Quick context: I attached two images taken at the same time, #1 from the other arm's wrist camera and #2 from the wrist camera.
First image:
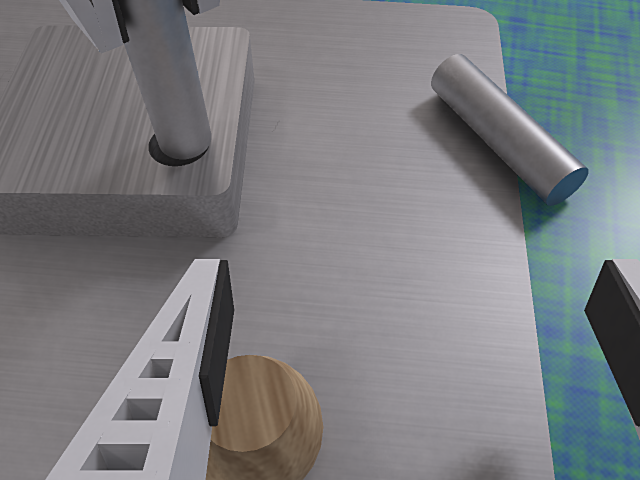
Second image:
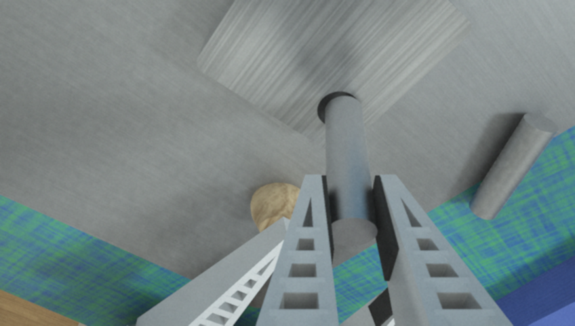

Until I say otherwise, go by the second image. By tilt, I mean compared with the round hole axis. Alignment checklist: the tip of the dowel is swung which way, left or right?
right
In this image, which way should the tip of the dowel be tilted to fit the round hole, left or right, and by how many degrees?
Left, 4 degrees
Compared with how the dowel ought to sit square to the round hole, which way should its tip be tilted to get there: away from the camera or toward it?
Away from the camera
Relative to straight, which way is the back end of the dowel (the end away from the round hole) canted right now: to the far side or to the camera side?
Far side
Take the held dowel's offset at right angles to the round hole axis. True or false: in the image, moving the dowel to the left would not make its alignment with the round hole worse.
True
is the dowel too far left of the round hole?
no
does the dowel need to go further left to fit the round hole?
yes
